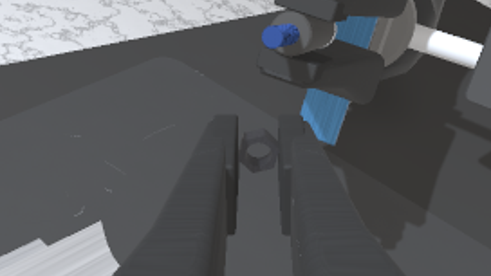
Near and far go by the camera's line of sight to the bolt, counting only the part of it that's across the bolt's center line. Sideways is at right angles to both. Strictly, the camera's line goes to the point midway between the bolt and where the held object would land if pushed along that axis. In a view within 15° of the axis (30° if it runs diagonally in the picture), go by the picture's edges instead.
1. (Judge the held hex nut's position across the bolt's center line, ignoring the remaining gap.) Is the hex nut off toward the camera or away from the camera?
away from the camera
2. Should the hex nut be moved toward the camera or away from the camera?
toward the camera
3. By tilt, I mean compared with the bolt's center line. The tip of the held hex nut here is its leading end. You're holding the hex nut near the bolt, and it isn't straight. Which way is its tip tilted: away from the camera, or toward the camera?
away
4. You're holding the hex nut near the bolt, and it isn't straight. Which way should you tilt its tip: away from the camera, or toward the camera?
toward
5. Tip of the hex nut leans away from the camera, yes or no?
Yes
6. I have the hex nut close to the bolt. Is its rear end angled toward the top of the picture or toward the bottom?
Bottom
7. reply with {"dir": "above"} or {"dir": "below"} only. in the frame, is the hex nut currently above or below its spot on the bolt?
{"dir": "below"}
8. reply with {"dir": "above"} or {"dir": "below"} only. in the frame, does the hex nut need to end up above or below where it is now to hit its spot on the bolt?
{"dir": "above"}
